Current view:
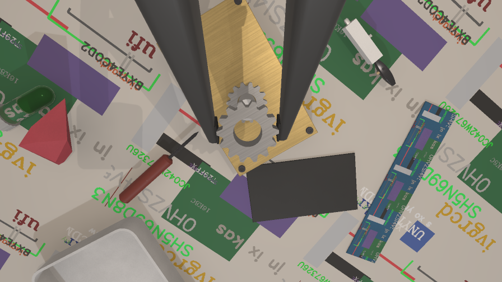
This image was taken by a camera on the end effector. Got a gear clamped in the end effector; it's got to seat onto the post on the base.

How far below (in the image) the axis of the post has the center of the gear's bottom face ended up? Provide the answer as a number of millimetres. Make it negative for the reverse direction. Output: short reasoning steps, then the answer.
Leading end at (247, 128), post at (247, 109)
Gap along the axis ≈ 26.0 mm
Pushed straight on, it lands at (247, 121)
Its miss has a component of 11.2 px toward the bottom of the picture
Scale that way ≈ 1.56 px/mm
Offset = 11.2 / 1.56 = 7.2 mm
=> 7.2
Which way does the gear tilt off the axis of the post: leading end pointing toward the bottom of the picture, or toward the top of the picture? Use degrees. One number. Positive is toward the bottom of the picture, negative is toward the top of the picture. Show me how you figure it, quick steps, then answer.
Leading end at (247, 128)
10 mm back along its center line: (247, 131)
If it were straight, that would be at (247, 131)
The difference has a component of 0.0 px toward the top of the picture
At about 1.88 px/mm, that's 0.0 / 1.88 = 0.0 mm
Its back end leans asin(0.0 / 10) = 0° that way
=> 0
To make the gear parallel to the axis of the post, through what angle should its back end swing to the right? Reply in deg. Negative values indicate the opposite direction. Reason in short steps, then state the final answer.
Leading end at (247, 128)
10 mm back along its center line: (247, 131)
If it were straight, that would be at (247, 131)
The difference has a component of 0.0 px to the left
At about 1.91 px/mm, that's 0.0 / 1.91 = 0.0 mm
Its back end leans asin(0.0 / 10) = 0° that way
=> 0
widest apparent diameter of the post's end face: 21 px
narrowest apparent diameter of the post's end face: 21 px
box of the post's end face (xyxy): [236, 99, 257, 120]
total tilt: 0°
